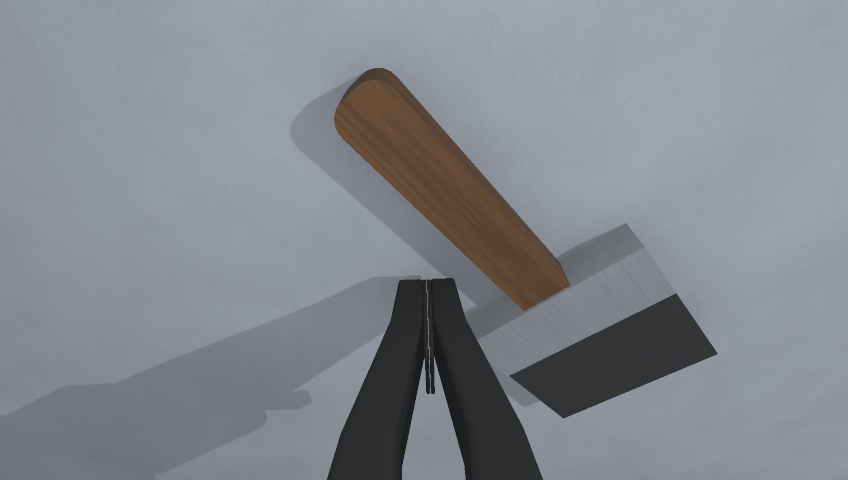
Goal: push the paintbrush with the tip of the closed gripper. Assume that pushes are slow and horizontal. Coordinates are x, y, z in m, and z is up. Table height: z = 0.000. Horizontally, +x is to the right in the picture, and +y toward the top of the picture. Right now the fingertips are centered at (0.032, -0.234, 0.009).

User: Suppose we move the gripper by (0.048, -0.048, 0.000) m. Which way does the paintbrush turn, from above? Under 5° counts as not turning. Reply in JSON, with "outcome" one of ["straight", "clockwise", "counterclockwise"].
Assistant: {"outcome": "counterclockwise"}
